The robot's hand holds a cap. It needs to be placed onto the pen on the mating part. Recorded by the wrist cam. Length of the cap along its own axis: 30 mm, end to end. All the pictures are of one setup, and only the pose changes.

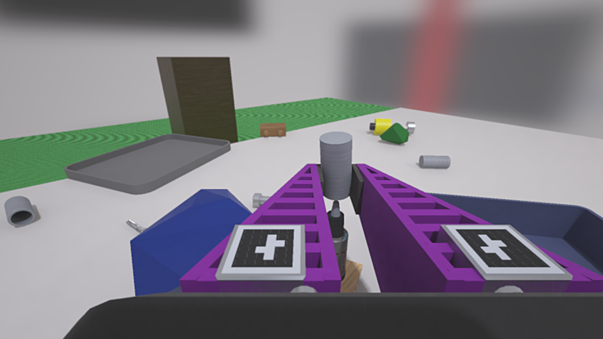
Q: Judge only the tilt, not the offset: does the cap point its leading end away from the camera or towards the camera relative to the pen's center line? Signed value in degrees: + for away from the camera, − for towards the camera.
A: 6
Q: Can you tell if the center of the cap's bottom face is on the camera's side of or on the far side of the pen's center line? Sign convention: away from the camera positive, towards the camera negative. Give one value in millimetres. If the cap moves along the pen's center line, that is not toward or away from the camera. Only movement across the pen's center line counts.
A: 2

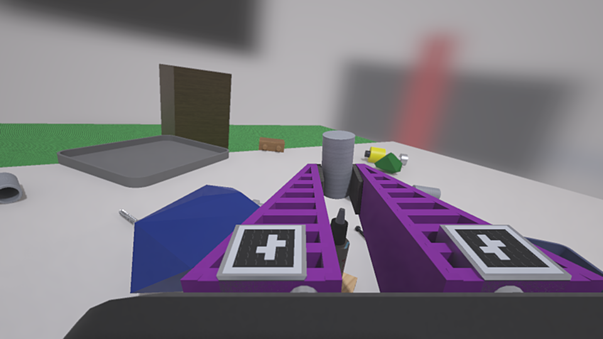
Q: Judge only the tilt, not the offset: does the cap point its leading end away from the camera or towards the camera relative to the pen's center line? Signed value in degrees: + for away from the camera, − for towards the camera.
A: 7
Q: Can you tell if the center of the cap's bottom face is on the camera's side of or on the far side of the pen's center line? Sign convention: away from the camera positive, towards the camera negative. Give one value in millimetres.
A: -4

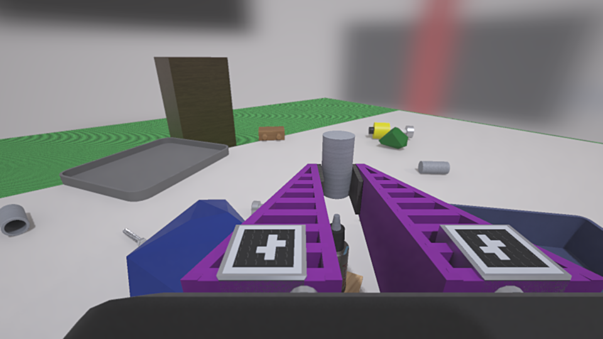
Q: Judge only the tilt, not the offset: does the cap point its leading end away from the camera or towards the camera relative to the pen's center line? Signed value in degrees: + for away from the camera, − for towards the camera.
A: 0
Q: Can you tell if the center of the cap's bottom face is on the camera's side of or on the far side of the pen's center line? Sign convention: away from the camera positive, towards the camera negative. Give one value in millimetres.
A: 5

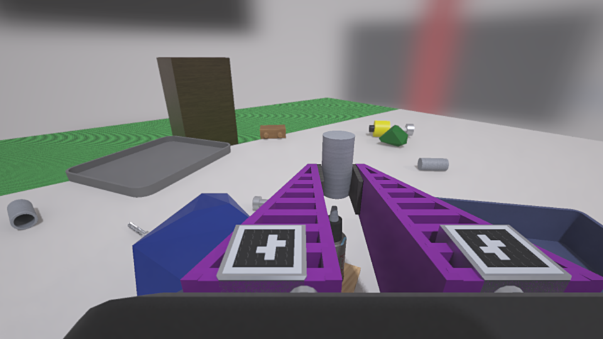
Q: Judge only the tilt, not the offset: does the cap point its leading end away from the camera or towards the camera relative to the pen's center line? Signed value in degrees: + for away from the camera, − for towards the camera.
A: 0
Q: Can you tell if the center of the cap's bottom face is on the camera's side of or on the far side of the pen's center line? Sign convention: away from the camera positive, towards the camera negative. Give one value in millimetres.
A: 0
